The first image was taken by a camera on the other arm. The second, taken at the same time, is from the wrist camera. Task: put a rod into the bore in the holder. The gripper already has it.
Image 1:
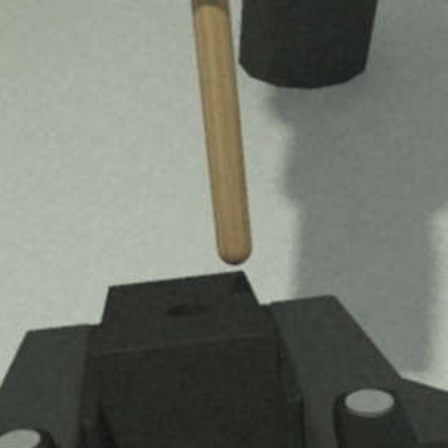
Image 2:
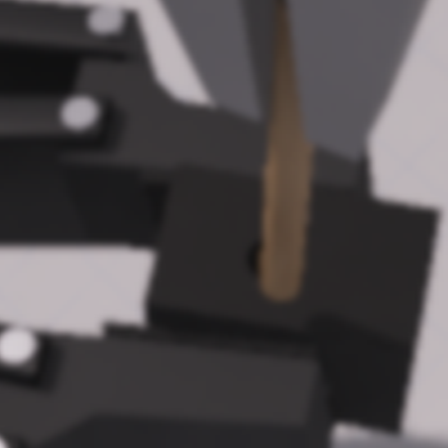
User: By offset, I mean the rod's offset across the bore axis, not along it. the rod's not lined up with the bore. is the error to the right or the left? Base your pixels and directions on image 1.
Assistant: to the right
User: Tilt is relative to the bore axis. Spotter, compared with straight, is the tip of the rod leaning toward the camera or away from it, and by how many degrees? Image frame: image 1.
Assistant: Toward the camera, 2°
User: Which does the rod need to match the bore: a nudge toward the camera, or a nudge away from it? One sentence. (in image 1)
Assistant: It needs a nudge toward the camera.
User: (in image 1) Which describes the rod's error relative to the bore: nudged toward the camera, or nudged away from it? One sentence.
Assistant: It's nudged away from the camera.
